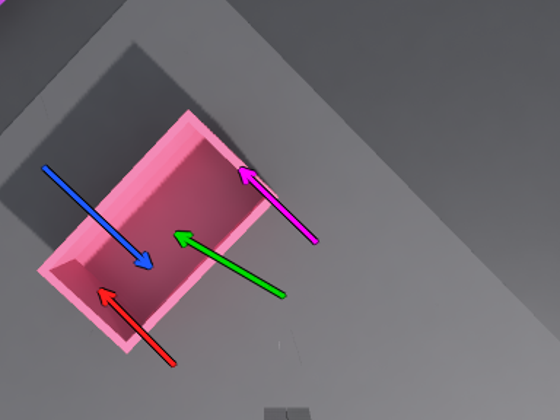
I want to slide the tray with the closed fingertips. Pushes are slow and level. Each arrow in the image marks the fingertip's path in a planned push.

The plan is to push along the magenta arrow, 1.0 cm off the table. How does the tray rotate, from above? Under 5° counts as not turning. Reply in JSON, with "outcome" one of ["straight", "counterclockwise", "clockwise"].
{"outcome": "counterclockwise"}
